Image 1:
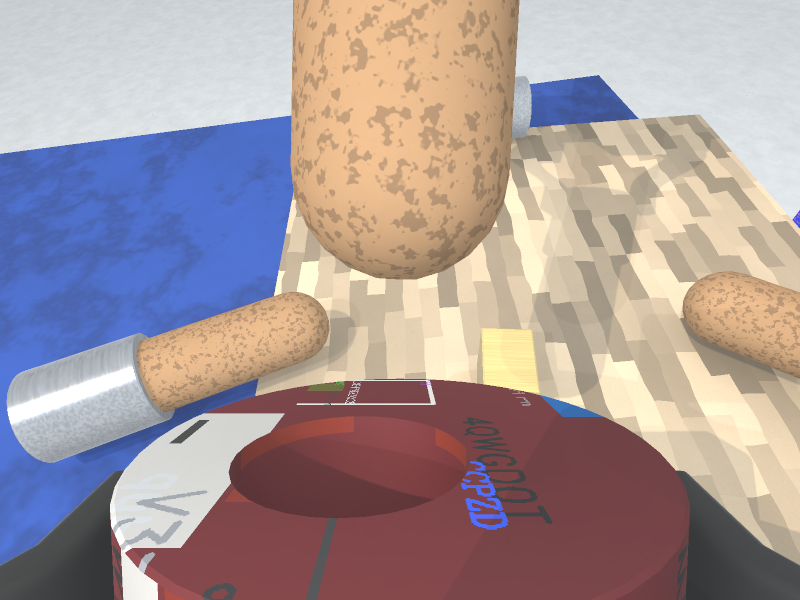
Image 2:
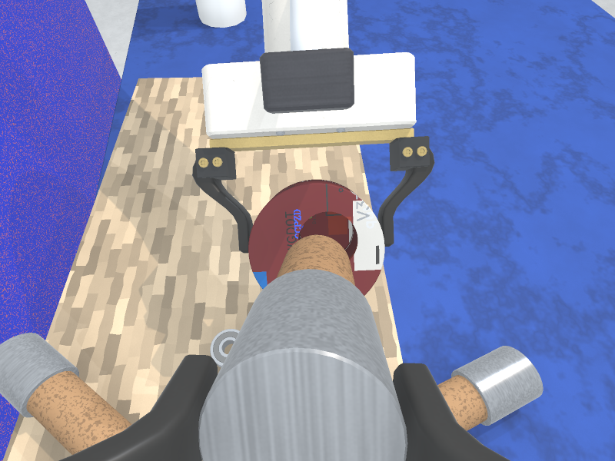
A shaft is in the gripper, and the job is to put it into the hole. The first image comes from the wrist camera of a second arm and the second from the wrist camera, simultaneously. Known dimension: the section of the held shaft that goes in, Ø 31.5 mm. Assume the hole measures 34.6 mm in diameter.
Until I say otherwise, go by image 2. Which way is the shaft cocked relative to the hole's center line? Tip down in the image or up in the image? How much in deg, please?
1 deg down
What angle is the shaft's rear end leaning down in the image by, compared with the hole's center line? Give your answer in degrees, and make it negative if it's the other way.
-1
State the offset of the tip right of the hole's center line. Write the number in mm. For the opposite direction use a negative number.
-6.4
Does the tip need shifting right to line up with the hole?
Yes
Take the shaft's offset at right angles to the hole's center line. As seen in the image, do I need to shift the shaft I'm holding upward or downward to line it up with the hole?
upward
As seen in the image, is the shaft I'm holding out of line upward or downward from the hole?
downward
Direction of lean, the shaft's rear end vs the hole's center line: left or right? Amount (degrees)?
2 deg left
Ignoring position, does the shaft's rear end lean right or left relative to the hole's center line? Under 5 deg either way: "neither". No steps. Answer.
neither
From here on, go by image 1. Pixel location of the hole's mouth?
(352, 454)
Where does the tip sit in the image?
(396, 278)
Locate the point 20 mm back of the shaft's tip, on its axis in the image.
(401, 141)
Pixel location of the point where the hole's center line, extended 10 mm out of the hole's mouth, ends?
(352, 388)
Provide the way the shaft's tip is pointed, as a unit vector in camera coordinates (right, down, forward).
[-0.04, 1.00, 0.09]
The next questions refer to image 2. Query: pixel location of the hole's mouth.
(328, 241)
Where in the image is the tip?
(317, 259)
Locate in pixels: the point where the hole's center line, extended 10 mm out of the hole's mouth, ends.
(328, 245)
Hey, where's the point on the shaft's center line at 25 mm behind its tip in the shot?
(316, 275)
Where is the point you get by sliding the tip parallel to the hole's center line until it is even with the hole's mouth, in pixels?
(317, 245)
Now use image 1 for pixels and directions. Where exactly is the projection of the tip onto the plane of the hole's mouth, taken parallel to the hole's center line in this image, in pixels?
(396, 447)
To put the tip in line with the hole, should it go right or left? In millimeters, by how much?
6.6 mm left
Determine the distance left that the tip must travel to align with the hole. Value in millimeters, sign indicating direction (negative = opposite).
6.6
